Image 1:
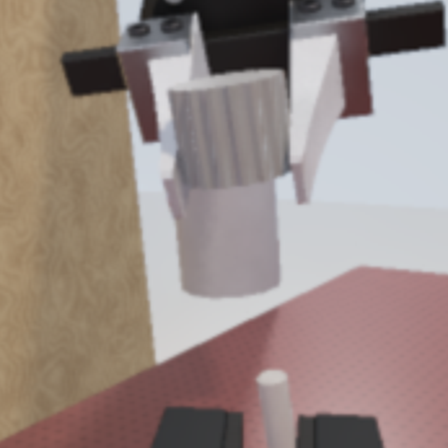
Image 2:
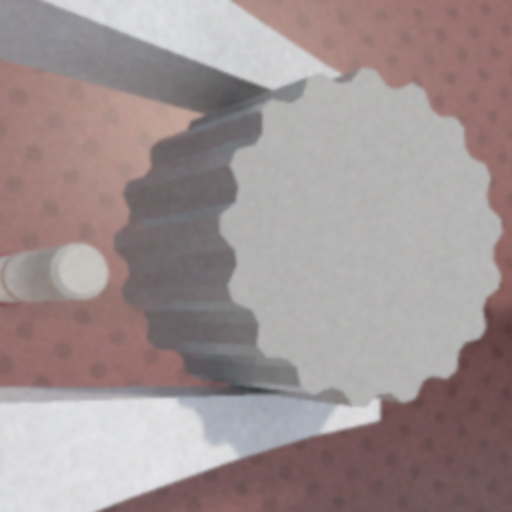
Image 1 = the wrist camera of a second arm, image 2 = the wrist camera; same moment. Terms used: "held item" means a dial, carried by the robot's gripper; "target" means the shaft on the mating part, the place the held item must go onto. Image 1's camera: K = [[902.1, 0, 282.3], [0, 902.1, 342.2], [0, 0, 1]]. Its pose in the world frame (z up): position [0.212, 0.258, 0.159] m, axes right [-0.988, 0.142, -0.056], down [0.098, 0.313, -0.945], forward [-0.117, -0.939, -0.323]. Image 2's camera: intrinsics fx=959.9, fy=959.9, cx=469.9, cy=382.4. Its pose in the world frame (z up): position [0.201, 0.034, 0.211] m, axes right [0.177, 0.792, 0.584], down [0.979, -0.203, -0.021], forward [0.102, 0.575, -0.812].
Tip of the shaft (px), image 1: x=271, y=374
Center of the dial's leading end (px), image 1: x=240, y=174
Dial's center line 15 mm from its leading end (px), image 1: x=228, y=101
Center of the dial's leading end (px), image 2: x=252, y=253
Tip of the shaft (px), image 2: x=81, y=271
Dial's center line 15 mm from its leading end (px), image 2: x=344, y=244
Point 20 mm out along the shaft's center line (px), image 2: x=141, y=264
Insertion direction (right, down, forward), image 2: [-0.63, -0.05, 0.77]
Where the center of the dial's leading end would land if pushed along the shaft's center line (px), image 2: x=82, y=271
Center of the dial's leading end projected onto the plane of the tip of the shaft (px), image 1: x=271, y=374
